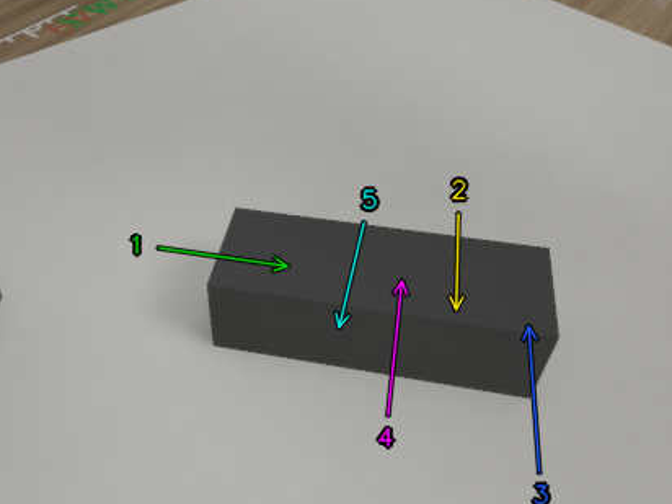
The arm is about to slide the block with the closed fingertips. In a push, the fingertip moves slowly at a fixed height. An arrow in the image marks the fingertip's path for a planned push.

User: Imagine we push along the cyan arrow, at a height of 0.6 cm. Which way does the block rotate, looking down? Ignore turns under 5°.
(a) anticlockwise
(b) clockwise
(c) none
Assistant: a

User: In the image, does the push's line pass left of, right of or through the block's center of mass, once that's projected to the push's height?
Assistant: Left of it

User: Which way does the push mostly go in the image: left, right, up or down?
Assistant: down

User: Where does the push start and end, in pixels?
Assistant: From (364, 222) to (339, 327)
